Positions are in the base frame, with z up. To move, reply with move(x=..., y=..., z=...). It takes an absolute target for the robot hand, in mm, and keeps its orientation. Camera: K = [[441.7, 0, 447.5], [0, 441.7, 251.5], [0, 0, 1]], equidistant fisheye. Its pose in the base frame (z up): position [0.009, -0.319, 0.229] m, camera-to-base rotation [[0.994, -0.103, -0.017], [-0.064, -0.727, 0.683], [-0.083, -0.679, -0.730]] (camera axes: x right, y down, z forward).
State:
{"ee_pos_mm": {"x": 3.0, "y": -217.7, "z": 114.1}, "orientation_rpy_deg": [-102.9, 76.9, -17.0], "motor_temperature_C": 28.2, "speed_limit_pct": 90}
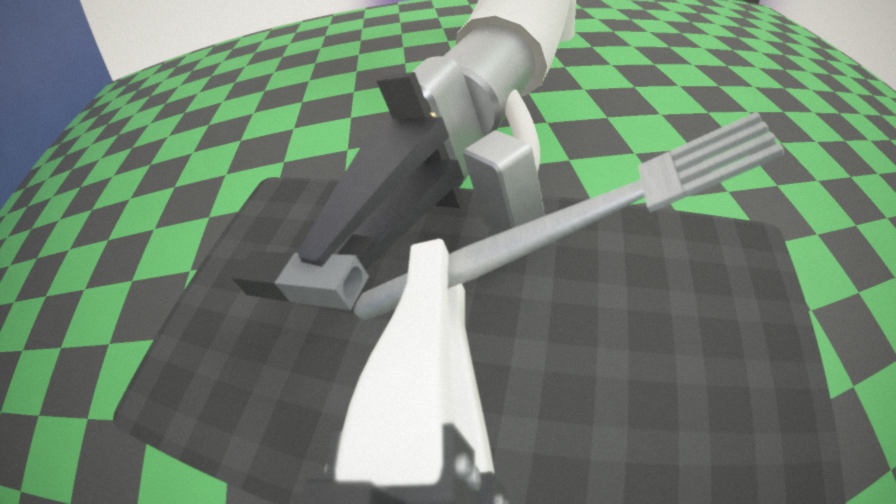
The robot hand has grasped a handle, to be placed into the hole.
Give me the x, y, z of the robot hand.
{"x": 3.0, "y": -217.7, "z": 114.1}
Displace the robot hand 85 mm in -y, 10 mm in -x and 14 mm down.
move(x=-7.0, y=-302.7, z=100.1)
